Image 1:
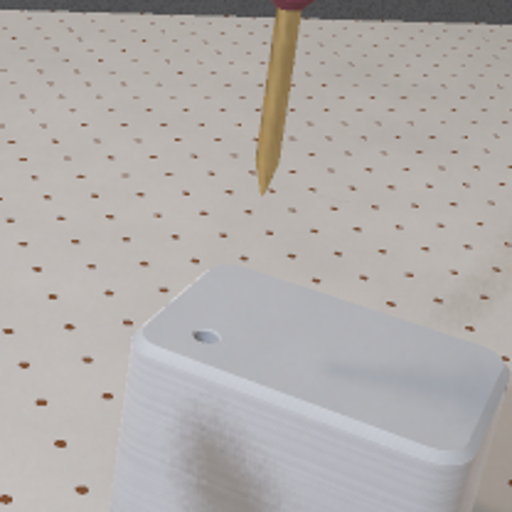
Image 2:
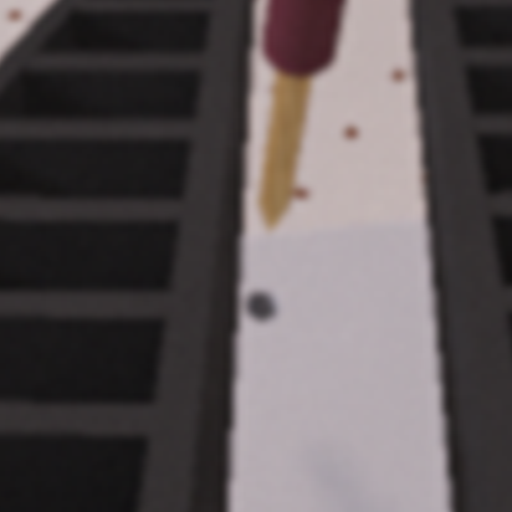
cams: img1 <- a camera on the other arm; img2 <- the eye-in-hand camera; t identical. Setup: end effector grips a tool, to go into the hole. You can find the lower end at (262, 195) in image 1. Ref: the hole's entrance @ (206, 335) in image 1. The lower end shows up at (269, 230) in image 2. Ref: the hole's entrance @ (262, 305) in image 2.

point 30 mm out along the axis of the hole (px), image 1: (229, 192)
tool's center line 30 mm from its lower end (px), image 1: (286, 29)
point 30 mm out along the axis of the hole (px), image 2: (277, 192)
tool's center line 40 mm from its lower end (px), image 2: (303, 20)
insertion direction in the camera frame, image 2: [-0.09, 0.69, 0.71]
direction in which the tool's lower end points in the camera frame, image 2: [-0.10, 0.72, 0.68]
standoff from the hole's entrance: 32.3 mm
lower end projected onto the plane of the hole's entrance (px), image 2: (253, 349)
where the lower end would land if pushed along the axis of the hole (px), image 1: (234, 352)

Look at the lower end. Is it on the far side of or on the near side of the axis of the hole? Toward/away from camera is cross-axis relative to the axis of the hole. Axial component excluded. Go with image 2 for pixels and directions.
near side

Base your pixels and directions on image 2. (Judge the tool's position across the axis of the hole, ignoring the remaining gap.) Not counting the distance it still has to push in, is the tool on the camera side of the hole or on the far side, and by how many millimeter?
On the camera side, 7.3 mm.

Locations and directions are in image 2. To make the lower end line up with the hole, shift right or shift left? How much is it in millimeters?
right, 0.3 mm

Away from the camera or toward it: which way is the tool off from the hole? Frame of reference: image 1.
toward

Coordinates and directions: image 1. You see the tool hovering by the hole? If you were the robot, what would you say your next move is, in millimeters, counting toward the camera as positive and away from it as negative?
-4.4 mm
